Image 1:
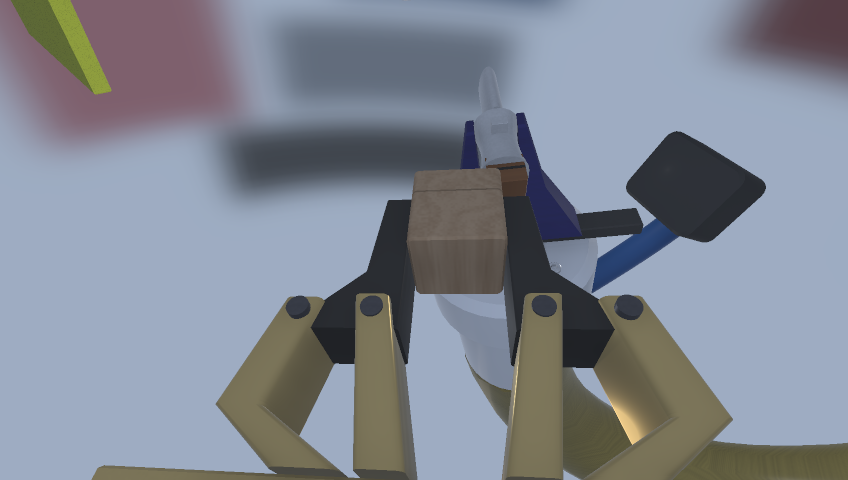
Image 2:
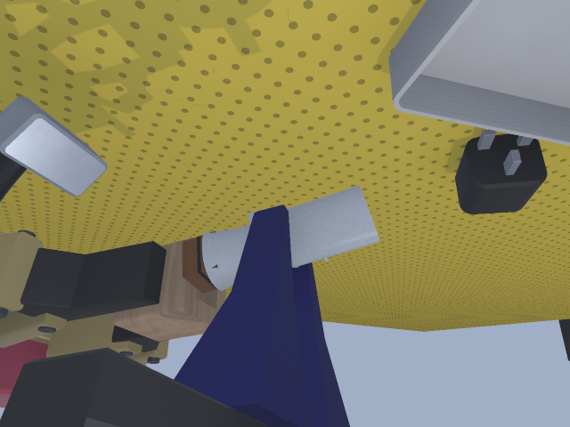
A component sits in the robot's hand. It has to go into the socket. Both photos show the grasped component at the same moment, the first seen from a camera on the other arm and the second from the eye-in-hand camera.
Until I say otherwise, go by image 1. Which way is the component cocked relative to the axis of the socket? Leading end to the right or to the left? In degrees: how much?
Right, 3.5°

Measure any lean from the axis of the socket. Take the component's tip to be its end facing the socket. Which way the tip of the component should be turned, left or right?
It should be turned to the left.

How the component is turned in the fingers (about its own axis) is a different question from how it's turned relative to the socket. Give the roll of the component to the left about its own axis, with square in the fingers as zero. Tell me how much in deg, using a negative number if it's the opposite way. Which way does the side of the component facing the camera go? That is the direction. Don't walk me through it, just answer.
-5.1

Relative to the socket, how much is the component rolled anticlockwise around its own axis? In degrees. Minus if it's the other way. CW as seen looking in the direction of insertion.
-1.8

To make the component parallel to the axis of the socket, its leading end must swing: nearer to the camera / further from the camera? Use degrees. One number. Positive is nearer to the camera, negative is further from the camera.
7.9

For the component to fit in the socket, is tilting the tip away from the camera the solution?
No

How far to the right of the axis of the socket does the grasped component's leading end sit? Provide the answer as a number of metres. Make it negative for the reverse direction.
0.0140
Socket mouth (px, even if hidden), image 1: (457, 201)
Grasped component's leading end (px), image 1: (507, 193)
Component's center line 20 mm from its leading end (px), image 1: (498, 145)
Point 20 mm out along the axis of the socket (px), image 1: (458, 158)
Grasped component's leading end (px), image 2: (192, 268)
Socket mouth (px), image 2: (207, 285)
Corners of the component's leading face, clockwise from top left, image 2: (182, 243), (200, 260), (201, 292), (182, 277)
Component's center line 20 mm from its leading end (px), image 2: (260, 246)
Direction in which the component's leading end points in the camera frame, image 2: [-0.94, 0.31, 0.15]
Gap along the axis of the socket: 0.0036 m
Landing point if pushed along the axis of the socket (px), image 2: (180, 270)
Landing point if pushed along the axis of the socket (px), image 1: (508, 202)

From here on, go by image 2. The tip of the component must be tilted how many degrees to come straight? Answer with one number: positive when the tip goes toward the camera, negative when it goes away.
-7.1°

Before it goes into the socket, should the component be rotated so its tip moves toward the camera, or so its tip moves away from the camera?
It should be rotated so its tip moves away from the camera.
